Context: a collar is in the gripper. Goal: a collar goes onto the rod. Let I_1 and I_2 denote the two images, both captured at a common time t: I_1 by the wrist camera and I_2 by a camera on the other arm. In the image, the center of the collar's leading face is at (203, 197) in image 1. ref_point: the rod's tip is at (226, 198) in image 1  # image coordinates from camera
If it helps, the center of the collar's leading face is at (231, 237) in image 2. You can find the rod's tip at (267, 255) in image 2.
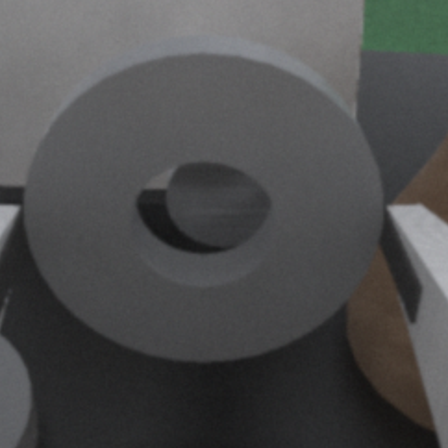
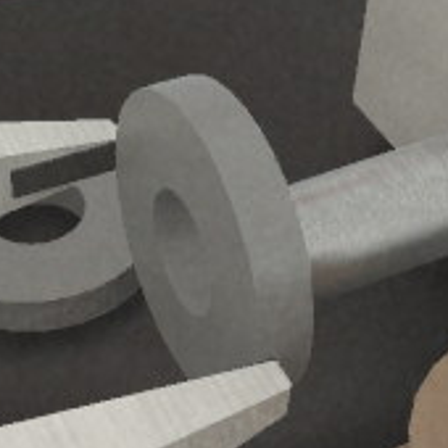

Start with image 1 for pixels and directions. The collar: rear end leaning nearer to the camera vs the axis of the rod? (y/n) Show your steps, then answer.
If it were straight, the collar would be seen about 31° from end-on
It's seen about 29° from end-on
Its rear end leans 31 - 29 = 2° nearer to the camera, so its leading end points further from the camera
Answer: Yes
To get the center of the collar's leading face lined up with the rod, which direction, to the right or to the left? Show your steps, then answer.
Leading end at (203, 197), rod at (226, 198)
Gap along the axis ≈ 5.3 mm
Pushed straight on, it lands at (203, 182)
Its miss has a component of 22.0 px to the left
Scale that way ≈ 5.58 px/mm
Offset = 22.0 / 5.58 = 3.9 mm
Answer: Right
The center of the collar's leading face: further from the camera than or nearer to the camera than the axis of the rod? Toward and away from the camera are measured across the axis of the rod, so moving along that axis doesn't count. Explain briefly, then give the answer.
Image 1: leading end at (203, 197), rod at (226, 198)
Image 2: leading end at (231, 237), rod at (267, 255)
Let g be the gap along the axis, d the offset away from image 1's camera, and s the offset to the right in image 1
s ≈ -3.9 mm
In image 1 it looks -0.3 mm out along the axis: 0.52 g + 0.85 d + 0.03 s = -0.3
In image 2 it looks 4.9 mm out along the axis: 0.93 g + 0.28 d - 0.24 s = 4.9
Solving: g = 5.3 mm, d = -3.5 mm
Answer: Nearer
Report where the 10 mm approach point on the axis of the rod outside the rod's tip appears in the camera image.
(227, 229)
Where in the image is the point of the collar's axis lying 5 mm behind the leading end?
(203, 212)
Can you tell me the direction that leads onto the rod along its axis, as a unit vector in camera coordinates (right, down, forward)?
[0.00, -0.35, 0.94]
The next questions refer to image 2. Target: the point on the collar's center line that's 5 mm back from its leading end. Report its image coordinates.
(206, 244)
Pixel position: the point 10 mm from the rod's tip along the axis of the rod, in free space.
(217, 273)
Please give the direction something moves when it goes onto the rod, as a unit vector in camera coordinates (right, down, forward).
[0.92, -0.32, 0.22]
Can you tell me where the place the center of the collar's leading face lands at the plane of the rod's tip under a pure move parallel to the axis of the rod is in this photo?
(258, 228)
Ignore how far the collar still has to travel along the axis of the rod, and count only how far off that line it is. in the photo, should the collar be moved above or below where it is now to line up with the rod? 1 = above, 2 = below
2
